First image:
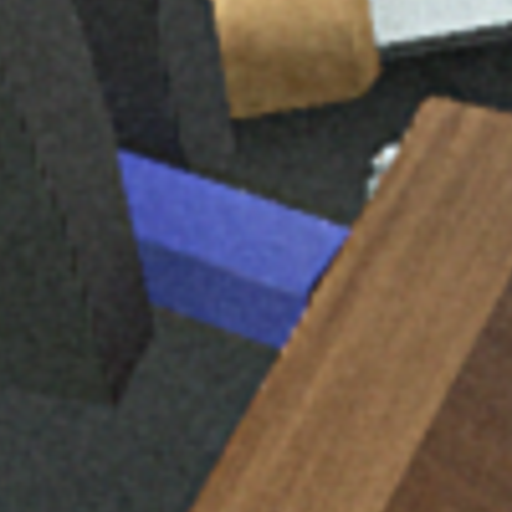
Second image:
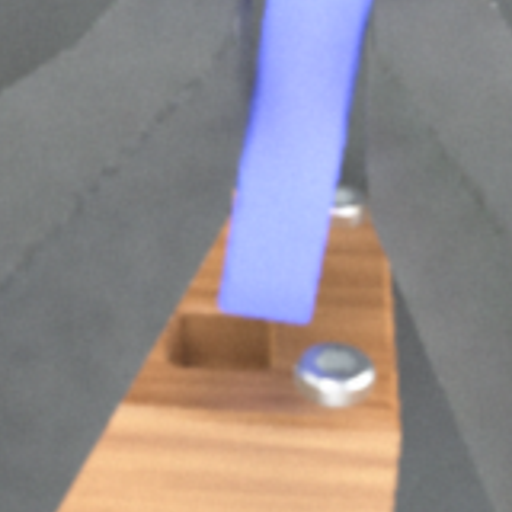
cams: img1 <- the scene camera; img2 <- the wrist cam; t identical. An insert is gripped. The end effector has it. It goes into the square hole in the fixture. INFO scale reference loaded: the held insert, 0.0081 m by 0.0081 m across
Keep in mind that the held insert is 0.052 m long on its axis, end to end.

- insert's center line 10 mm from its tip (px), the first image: (225, 257)
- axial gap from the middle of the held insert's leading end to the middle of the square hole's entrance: 4.4 mm
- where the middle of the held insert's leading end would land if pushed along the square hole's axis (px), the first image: (381, 306)
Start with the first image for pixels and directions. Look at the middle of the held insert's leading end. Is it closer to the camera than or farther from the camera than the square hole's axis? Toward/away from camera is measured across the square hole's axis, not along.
farther
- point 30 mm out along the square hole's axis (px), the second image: (238, 24)
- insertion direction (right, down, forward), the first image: [0.94, 0.14, -0.32]
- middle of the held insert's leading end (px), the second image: (266, 290)
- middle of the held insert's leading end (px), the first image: (331, 295)
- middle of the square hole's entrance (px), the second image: (223, 337)
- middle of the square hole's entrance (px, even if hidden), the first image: (362, 329)
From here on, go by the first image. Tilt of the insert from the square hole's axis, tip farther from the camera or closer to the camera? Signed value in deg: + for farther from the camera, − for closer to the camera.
-1.5
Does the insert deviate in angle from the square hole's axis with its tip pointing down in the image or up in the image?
down
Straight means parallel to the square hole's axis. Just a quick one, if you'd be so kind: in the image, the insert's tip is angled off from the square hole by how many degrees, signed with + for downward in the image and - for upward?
+6.3°
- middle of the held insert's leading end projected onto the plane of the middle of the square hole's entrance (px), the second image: (264, 333)
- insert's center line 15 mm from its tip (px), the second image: (292, 144)
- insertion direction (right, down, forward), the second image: [-0.07, 0.95, 0.29]
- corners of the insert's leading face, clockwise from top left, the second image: (226, 258), (312, 271), (309, 324), (217, 310)
